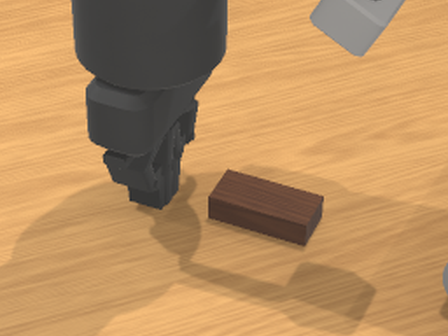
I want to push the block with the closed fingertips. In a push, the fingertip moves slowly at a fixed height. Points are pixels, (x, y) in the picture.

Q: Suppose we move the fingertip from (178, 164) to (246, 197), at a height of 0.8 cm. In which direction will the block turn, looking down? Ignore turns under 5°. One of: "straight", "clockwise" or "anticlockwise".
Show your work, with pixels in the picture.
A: In the picture, it goes mostly right.
The center of mass is at (265, 207).
The push's line passes through the center of mass.
Pushing right, through the center of mass, slides it with almost no turn.
Answer: straight
